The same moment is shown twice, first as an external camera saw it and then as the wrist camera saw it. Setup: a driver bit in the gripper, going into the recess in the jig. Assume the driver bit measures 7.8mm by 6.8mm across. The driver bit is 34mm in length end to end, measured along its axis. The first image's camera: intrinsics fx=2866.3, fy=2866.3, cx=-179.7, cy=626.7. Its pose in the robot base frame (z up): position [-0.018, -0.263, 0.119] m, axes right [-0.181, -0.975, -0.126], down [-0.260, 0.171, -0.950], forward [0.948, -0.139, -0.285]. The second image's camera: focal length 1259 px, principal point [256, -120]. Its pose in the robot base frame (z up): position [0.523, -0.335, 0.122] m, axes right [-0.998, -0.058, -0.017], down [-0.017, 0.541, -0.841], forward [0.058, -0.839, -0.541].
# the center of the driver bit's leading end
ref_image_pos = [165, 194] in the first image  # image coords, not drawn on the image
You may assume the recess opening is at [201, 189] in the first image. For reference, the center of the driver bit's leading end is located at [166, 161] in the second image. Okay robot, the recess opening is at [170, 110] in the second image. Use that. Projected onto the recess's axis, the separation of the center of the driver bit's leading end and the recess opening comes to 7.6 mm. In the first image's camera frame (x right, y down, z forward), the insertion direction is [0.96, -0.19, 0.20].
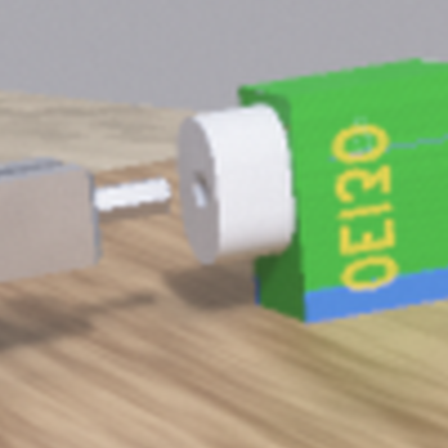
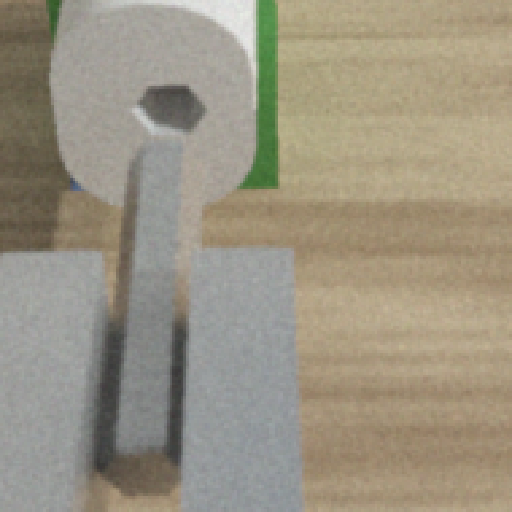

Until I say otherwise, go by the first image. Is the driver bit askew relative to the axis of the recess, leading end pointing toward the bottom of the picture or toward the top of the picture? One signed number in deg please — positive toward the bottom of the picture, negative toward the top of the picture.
0
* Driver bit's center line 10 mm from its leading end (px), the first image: [119, 202]
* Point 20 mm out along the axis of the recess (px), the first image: [107, 205]
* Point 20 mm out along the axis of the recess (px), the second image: [159, 258]
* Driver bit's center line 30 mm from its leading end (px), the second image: [146, 429]
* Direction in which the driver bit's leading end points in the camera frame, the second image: [-0.01, -0.54, 0.84]
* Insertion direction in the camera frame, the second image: [-0.01, -0.54, 0.84]
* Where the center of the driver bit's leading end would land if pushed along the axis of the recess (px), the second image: [170, 109]
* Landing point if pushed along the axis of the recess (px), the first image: [201, 188]
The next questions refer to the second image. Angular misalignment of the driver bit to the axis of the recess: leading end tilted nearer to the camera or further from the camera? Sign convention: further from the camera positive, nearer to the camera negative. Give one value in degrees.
0
